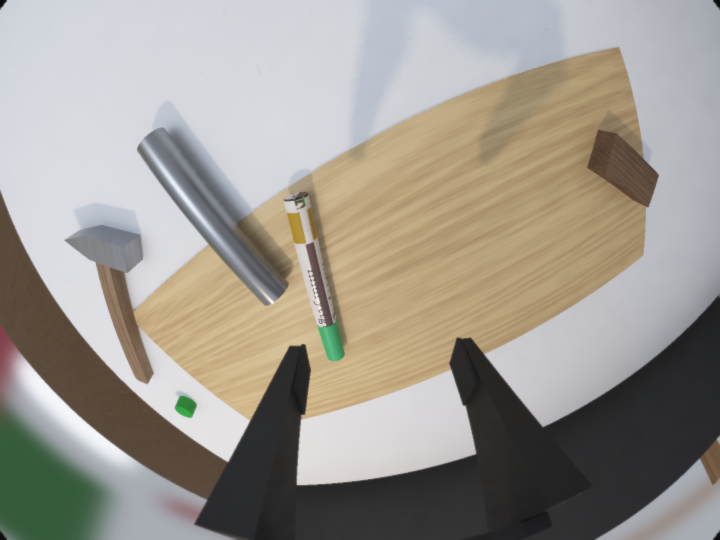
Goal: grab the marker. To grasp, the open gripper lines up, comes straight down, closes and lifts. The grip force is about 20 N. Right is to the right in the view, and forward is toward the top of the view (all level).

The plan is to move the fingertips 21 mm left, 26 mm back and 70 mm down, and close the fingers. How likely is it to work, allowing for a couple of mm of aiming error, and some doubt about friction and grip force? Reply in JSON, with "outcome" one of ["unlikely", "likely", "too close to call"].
{"outcome": "unlikely"}

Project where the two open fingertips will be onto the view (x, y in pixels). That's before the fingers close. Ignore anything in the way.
(296, 307) and (388, 305)
